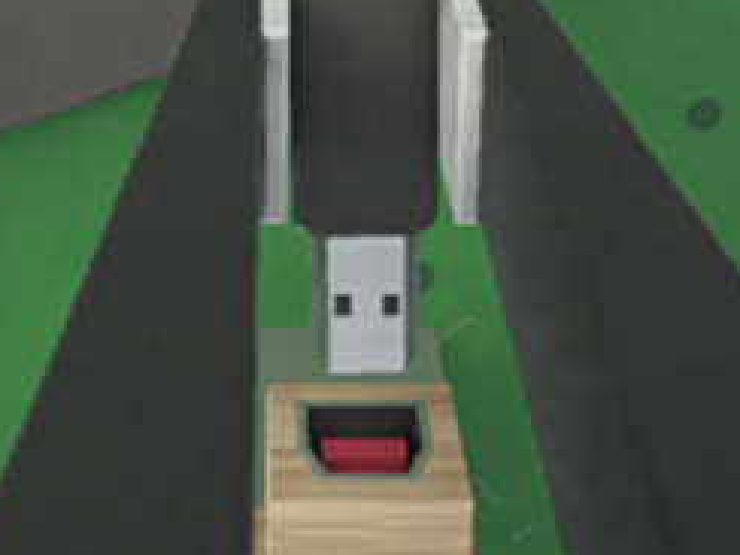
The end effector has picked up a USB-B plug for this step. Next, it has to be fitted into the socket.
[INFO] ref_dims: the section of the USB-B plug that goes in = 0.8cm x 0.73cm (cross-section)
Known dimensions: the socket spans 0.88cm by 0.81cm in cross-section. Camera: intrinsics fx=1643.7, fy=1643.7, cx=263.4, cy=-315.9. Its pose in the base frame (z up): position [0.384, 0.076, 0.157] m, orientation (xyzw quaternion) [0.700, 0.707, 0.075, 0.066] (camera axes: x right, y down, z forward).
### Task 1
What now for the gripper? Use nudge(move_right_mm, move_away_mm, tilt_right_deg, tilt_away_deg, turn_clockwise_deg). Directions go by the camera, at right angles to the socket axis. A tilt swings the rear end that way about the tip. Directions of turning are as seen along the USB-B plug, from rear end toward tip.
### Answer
nudge(0.1, -0.1, 2, 0, -1)

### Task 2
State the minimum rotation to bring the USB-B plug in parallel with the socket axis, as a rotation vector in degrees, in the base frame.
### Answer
[0, 0, -2]

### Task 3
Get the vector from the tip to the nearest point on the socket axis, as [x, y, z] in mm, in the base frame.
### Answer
[0.0, 0.1, 0.1]

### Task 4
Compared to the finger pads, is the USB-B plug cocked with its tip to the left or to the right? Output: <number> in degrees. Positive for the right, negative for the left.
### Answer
2
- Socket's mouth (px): [364, 439]
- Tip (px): [364, 345]
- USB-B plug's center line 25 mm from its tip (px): [361, 37]
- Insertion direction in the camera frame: [-0.01, 0.98, 0.20]
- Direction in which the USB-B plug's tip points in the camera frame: [0.02, 0.98, 0.20]
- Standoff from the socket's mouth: 8.0 mm
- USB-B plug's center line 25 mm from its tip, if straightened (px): [372, 37]
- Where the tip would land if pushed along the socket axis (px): [362, 438]
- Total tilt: 2°
